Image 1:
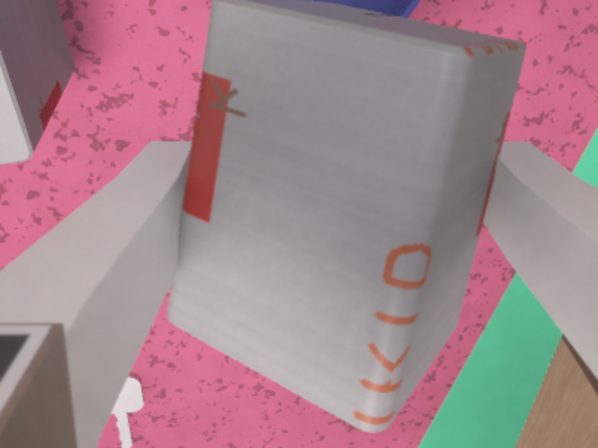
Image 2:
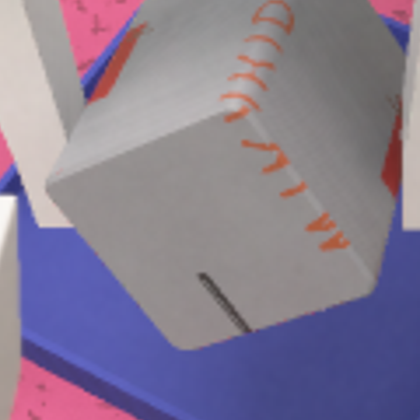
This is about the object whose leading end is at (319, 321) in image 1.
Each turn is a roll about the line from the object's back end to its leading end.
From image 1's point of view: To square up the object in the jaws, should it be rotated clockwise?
no
